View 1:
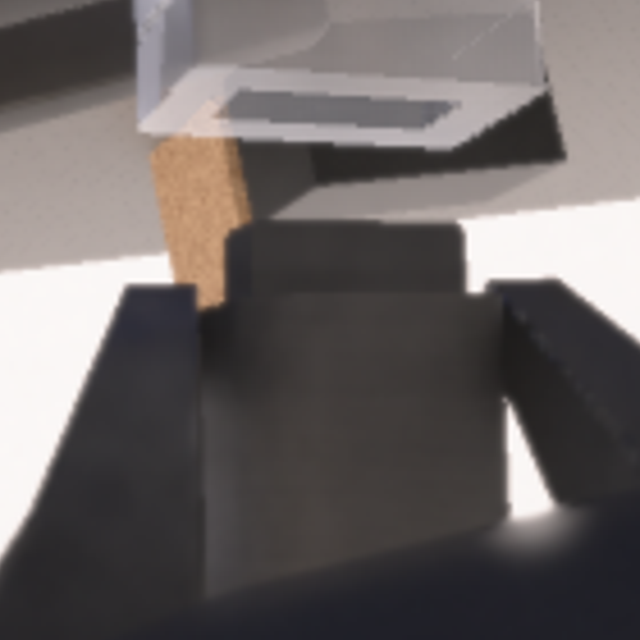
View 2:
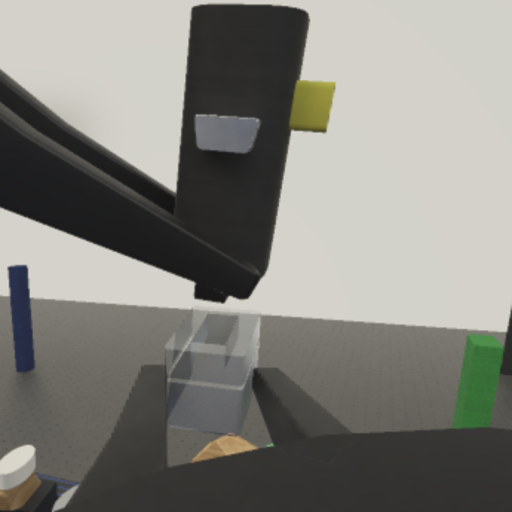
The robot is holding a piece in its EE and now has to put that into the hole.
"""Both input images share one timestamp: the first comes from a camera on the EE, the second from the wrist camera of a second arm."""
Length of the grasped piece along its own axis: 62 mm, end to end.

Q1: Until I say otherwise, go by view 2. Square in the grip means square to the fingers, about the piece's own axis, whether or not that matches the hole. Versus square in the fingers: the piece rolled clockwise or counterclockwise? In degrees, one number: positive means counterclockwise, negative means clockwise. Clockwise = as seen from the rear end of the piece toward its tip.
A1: -16
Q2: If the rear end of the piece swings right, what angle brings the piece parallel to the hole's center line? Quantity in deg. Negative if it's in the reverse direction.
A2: -5
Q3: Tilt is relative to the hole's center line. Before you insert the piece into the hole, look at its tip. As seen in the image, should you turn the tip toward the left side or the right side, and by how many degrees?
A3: The right side, 5 degrees
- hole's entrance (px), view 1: [335, 110]
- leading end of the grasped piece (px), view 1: [343, 225]
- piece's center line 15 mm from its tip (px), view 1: [349, 392]
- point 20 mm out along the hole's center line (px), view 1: [346, 326]
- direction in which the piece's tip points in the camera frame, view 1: [-0.02, -1.00, 0.10]
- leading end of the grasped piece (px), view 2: [216, 290]
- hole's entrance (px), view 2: [216, 328]
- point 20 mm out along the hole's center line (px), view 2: [218, 256]
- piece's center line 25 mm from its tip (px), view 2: [229, 192]
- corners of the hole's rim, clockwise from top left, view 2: [208, 313], [239, 316], [225, 345], [190, 341]
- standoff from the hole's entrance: 10.8 mm
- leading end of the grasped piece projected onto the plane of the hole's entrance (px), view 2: [215, 328]
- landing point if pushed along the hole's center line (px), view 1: [337, 110]
